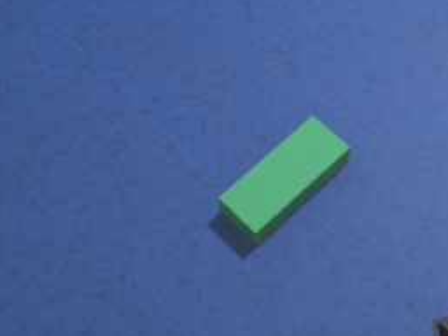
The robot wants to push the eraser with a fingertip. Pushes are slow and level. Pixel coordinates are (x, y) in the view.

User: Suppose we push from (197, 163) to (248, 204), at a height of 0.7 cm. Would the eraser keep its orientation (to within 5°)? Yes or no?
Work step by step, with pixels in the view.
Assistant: In the view, it goes mostly right.
The center of mass is at (285, 178).
The push's line passes below the center of mass.
Pushing right, below the center of mass, turns it counterclockwise.
Answer: No
